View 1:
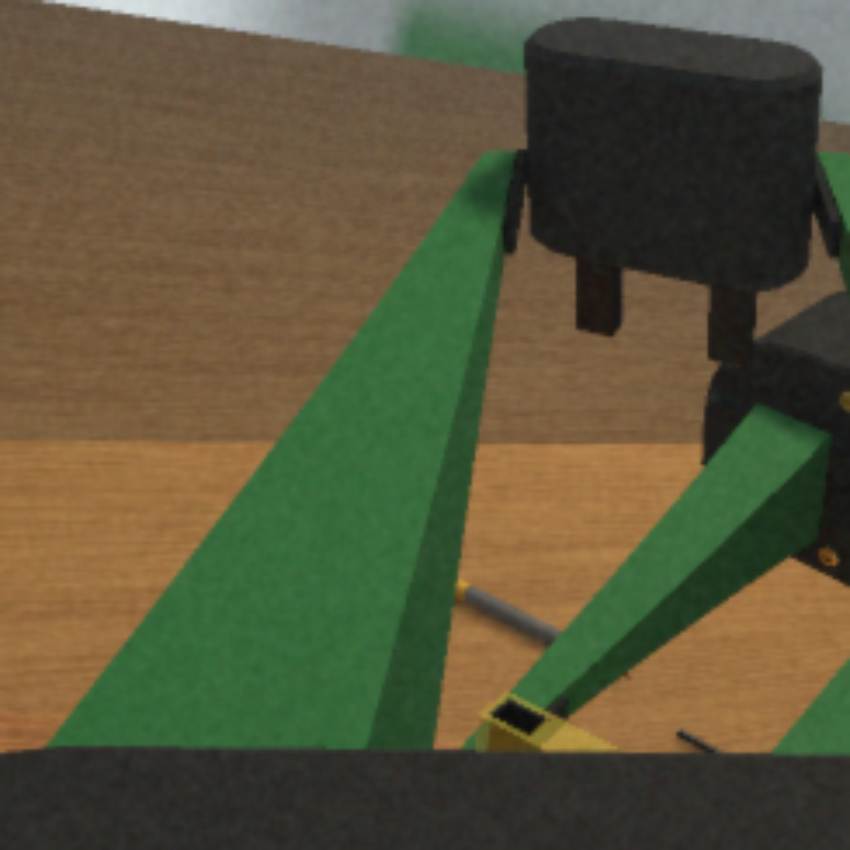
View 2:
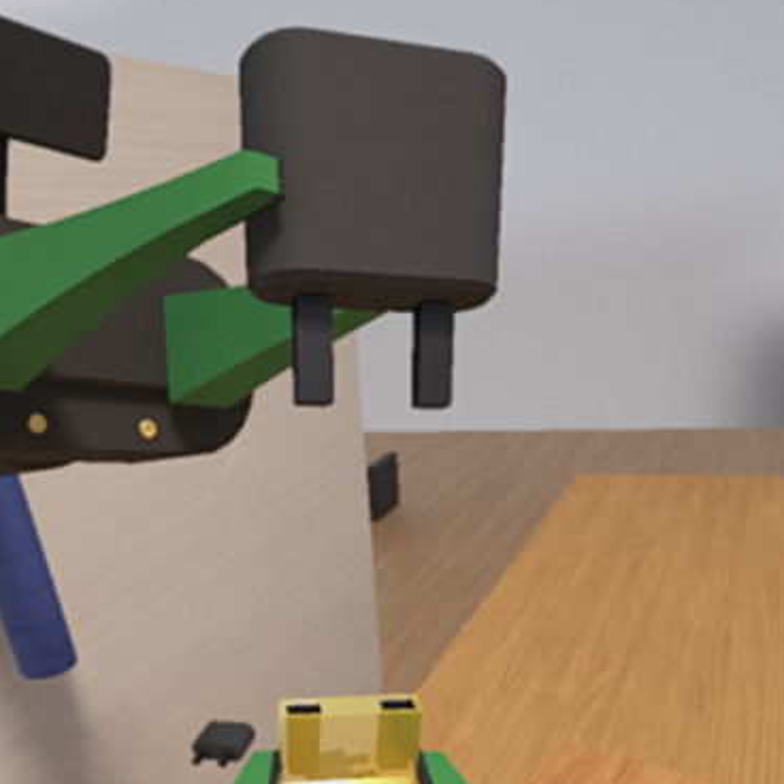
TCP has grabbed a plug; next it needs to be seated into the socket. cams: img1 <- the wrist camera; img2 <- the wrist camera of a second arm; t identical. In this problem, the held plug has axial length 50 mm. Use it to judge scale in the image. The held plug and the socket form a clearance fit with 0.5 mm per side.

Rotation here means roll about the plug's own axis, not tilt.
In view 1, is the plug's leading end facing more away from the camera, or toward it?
away
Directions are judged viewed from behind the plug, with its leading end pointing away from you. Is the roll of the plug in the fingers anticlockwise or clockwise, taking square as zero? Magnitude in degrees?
clockwise, 22°
